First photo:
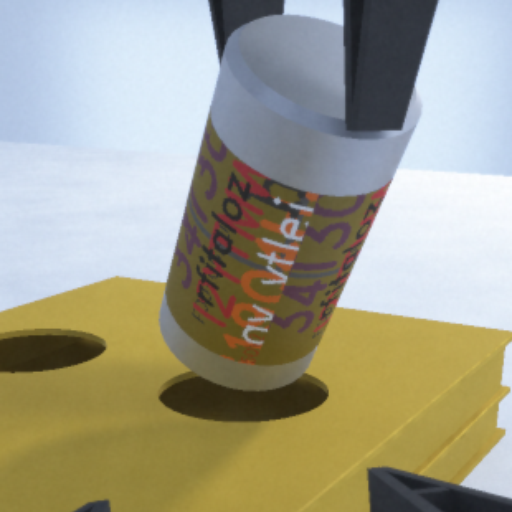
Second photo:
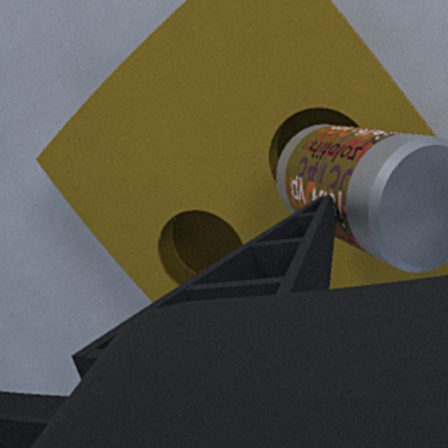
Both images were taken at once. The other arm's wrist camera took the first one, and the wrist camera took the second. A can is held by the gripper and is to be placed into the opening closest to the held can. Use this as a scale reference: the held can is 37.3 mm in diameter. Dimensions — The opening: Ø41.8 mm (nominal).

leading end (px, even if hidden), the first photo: (235, 336)
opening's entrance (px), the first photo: (243, 391)
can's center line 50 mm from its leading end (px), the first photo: (297, 156)
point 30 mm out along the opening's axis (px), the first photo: (242, 268)
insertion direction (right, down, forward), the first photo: [0.00, 0.91, 0.40]
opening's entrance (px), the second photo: (319, 158)
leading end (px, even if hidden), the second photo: (320, 173)
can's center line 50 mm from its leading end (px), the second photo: (393, 195)
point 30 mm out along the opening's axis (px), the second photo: (310, 177)
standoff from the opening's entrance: 14.6 mm
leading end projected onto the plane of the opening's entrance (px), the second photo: (324, 165)
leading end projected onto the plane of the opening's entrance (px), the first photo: (236, 394)

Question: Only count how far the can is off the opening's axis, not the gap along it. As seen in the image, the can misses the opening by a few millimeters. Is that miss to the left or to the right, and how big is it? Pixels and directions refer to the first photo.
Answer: To the left, 1.7 mm

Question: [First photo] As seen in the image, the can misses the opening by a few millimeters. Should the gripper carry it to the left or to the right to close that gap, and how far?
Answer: To the right, 1.7 mm

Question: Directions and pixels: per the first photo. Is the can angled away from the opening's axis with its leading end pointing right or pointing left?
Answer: left

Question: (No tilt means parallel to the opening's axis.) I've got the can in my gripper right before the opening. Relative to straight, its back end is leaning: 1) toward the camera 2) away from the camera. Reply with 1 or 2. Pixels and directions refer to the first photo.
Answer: 1

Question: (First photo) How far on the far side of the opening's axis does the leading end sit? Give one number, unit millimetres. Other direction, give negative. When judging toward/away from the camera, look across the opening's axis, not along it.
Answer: -2.7

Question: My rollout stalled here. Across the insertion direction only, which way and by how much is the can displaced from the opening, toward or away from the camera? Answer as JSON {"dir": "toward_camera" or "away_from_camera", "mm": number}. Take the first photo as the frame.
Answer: {"dir": "toward_camera", "mm": 2.7}
